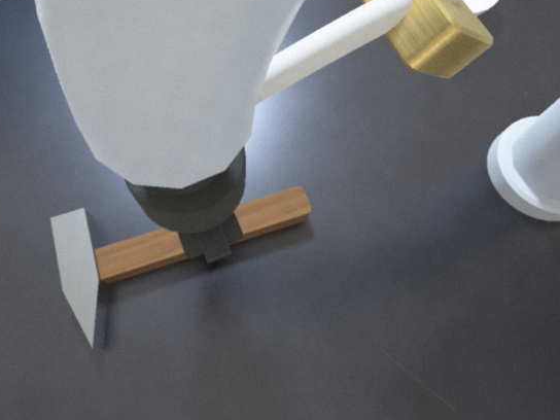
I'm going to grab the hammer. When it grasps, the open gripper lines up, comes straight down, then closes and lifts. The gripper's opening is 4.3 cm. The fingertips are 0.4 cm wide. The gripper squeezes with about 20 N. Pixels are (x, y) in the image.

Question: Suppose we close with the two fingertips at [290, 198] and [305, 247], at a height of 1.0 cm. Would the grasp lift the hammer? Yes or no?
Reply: No
